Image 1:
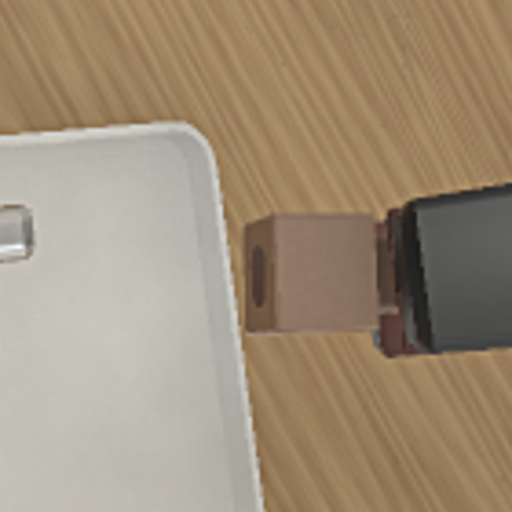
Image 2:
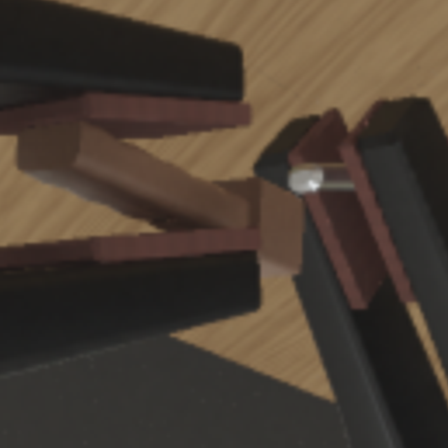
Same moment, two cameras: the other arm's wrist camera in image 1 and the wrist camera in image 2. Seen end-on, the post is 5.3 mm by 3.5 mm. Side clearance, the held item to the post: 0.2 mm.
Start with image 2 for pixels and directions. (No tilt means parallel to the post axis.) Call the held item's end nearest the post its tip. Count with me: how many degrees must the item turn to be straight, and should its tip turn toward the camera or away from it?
5 degrees, toward the camera.
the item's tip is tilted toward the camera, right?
no
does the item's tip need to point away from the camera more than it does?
no
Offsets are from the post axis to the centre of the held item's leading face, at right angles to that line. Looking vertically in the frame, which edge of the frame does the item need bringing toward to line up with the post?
The top edge
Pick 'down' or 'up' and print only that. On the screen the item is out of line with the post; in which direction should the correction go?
up
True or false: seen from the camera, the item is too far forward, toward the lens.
True
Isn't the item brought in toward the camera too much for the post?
Yes
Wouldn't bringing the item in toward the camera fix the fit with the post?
No
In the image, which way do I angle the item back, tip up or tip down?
Tip up
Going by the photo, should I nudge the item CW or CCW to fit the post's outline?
Nudge it 5° CCW.
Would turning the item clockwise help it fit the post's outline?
No.
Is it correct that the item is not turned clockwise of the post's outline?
No
